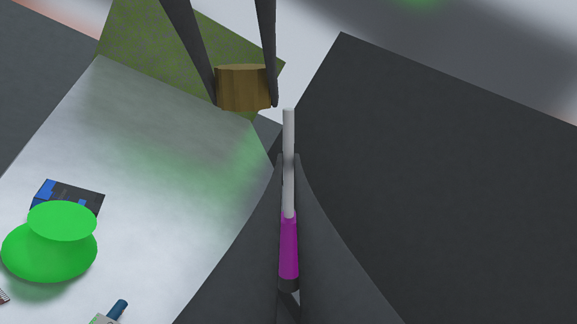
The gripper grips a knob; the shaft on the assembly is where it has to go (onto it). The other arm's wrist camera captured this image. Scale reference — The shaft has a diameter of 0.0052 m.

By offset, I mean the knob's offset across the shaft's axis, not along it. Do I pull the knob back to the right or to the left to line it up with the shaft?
right
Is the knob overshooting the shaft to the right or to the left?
left
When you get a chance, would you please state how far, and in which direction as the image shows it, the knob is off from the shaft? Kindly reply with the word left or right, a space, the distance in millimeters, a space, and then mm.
left 18 mm
